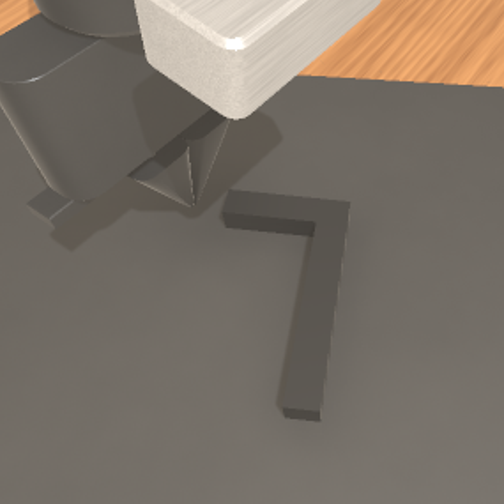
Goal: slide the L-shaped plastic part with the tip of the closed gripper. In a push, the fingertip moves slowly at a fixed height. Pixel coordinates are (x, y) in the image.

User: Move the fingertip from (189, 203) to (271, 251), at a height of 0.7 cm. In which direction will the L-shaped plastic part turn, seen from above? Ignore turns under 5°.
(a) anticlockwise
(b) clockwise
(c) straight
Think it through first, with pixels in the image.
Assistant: In the image, it goes mostly right.
The center of mass is at (305, 273).
The push's line passes through the center of mass.
Pushing right, through the center of mass, slides it with almost no turn.
Answer: c
